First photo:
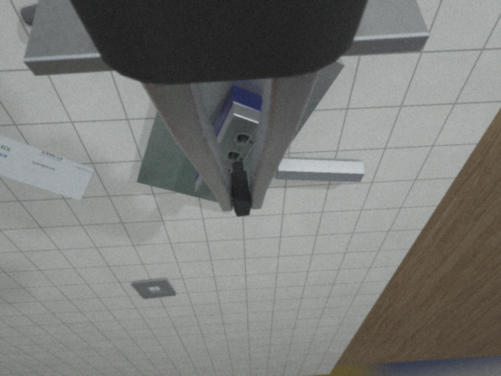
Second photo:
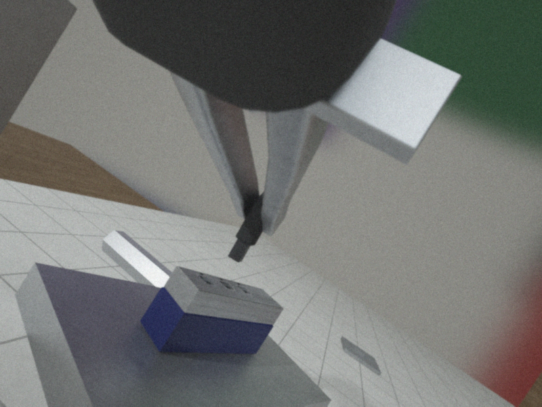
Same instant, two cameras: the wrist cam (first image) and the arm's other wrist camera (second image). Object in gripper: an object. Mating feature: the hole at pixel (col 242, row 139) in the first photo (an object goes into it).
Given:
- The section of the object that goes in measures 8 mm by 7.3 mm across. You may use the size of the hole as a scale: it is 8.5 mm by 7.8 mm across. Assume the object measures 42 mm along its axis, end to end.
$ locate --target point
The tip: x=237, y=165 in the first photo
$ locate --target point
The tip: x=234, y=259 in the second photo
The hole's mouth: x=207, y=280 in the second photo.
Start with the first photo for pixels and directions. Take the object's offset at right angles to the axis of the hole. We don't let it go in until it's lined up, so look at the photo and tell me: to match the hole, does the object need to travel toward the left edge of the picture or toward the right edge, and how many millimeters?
Toward the right edge, 4.4 mm
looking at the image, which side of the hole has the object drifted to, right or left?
left
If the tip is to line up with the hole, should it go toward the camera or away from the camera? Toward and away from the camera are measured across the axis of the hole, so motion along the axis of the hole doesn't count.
toward
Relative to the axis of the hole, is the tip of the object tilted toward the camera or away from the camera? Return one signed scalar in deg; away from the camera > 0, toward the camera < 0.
2
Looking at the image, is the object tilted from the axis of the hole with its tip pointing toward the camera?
no
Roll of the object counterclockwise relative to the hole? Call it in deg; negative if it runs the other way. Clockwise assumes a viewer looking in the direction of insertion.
27
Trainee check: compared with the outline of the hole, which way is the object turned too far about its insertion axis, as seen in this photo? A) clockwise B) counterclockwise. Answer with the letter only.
B
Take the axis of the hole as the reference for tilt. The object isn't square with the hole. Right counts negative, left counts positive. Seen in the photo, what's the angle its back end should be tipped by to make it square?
2°
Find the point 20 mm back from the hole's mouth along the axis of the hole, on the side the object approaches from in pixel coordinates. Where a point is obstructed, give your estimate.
x=243, y=157
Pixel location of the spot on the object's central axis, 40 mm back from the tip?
x=242, y=208
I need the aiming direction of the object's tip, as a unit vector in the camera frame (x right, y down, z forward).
[-0.09, -0.71, 0.70]
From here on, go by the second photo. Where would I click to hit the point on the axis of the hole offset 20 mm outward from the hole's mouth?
x=226, y=250
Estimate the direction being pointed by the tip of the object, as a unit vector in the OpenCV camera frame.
[-0.50, 0.87, 0.05]
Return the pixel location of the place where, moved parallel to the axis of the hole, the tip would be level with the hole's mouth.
x=219, y=283
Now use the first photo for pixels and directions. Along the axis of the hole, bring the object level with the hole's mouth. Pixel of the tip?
x=236, y=149
